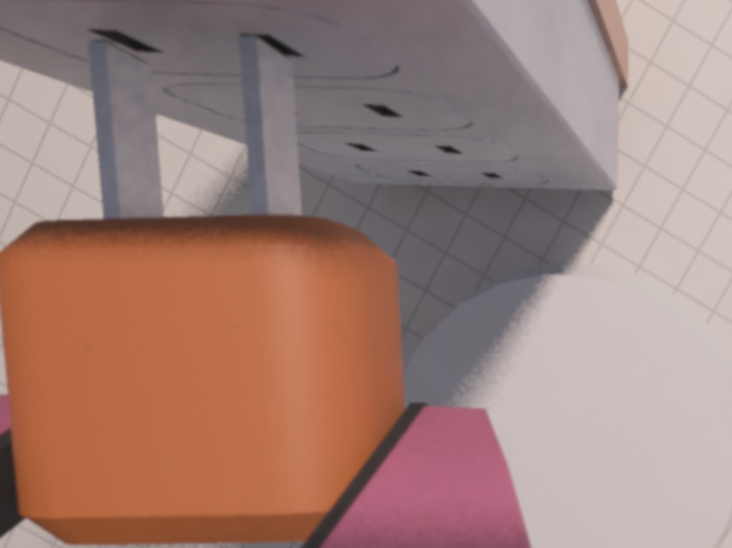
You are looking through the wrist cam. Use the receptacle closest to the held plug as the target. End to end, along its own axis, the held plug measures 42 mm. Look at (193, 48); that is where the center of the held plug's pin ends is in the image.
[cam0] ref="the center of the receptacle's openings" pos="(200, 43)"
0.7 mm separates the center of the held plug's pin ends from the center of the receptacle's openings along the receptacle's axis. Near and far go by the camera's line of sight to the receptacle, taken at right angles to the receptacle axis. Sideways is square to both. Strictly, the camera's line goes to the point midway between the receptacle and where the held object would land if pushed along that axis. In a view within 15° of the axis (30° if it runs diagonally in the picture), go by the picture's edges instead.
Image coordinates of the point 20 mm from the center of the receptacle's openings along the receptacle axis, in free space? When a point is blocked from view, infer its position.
(215, 277)
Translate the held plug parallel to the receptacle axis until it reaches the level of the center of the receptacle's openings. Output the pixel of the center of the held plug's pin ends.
(192, 39)
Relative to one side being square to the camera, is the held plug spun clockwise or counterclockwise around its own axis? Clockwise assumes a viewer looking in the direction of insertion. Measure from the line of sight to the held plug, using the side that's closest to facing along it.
counterclockwise
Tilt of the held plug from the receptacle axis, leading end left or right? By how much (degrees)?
0 degrees
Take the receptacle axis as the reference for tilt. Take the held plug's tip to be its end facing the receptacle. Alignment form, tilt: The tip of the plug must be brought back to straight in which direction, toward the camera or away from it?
The tip must be brought back 5° toward the camera.
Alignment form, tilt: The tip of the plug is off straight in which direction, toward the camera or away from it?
The tip is off straight by 5° away from the camera.
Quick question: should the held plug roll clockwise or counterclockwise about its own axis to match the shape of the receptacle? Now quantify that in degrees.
2 degrees clockwise
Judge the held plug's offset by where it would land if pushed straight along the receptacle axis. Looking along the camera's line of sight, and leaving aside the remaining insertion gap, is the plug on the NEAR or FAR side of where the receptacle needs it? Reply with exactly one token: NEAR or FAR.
NEAR
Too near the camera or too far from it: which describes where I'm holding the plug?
Too near the camera.
